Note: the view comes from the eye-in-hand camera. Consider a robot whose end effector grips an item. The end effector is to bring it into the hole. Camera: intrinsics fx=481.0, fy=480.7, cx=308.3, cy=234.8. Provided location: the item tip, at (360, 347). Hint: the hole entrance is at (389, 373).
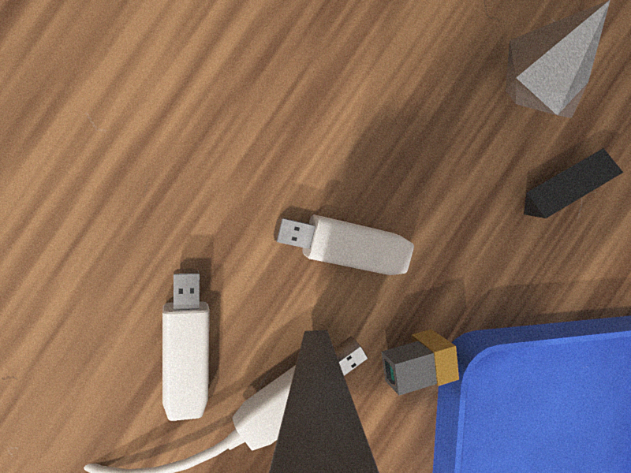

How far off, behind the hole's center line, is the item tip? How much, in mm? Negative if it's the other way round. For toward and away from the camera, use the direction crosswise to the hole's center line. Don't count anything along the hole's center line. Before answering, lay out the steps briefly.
Tip at (360, 347), hole at (389, 373)
Gap along the axis ≈ 10.4 mm
Pushed straight in, it lands at (386, 340)
Its miss has a component of 6.7 px toward the viewer
Scale that way ≈ 0.9 px/mm
Offset = 6.7 / 0.9 = 7.4 mm
=> -7.4

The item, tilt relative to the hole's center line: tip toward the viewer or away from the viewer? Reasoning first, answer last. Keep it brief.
If it were straight, the item would be seen about 74° from end-on
It's seen about 83° from end-on
Its tail end leans 83 - 74 = 9° away from the viewer, so its tip points toward the viewer
=> toward

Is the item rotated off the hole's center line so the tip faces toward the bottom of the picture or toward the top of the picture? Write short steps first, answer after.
Tip at (360, 347)
30 mm back along its center line: (290, 398)
If it were straight, that would be at (279, 370)
The difference has a component of 30.0 px toward the bottom of the picture
At about 3.02 px/mm, that's 30.0 / 3.02 = 9.9 mm
Its tail end leans asin(9.9 / 30) = 19° that way, so its tip points toward the top of the picture
=> up
